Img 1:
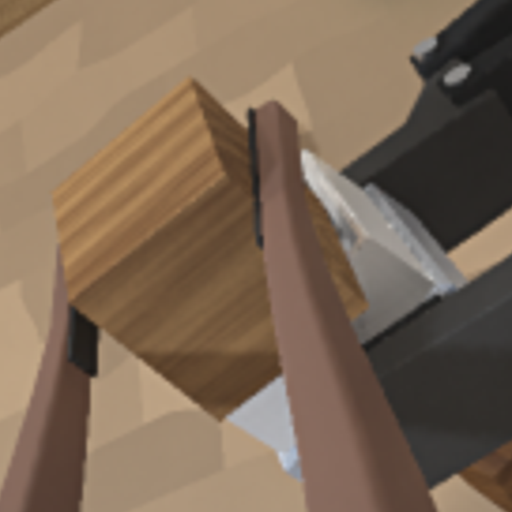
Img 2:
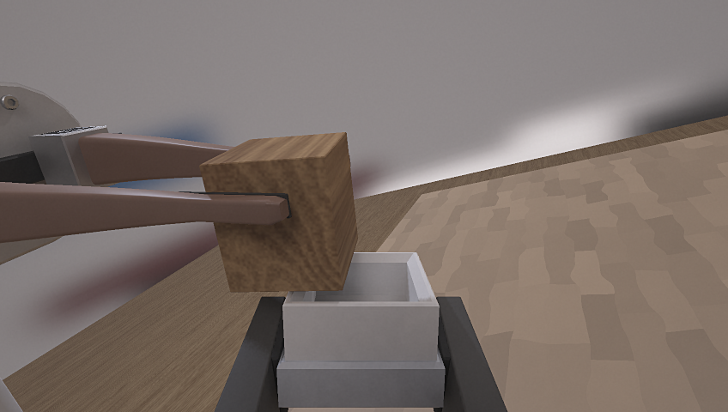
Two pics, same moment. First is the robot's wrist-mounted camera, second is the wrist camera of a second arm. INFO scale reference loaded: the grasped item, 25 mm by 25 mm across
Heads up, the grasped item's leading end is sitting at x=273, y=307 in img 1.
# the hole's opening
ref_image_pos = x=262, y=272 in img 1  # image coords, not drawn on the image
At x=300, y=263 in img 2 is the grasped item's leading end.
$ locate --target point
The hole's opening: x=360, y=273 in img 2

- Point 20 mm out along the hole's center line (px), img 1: x=156, y=200
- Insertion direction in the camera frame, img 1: [0.76, 0.54, 0.36]
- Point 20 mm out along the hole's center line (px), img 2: x=360, y=193
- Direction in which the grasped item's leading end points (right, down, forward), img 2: [0.10, 0.94, 0.34]
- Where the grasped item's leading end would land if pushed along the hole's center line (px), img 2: x=301, y=274
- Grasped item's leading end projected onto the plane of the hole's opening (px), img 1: x=289, y=318

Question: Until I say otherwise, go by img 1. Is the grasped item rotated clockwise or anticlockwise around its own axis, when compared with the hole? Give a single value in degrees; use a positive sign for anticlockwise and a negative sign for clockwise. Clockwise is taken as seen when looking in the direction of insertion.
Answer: -7

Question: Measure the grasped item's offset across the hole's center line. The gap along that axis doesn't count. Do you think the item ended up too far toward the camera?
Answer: Yes

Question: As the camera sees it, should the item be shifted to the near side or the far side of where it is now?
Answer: the far side

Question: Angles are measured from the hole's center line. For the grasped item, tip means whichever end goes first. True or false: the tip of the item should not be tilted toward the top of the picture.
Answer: False

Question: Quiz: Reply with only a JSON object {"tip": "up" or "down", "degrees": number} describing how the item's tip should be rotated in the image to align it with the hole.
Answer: {"tip": "up", "degrees": 6}

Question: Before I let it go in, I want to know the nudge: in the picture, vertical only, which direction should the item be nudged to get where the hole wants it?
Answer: Up

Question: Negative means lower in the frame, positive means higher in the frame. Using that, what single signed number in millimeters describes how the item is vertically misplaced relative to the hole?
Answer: -3 mm

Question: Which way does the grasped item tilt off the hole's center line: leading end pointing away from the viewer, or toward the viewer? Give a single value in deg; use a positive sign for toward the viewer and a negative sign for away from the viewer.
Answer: -7

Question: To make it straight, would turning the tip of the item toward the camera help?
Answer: Yes

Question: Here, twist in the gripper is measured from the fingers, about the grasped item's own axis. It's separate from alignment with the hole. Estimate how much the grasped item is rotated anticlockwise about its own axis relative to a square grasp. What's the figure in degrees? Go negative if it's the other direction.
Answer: 12

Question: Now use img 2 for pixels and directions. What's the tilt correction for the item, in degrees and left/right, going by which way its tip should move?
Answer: 6° left

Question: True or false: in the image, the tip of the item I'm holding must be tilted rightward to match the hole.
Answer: False
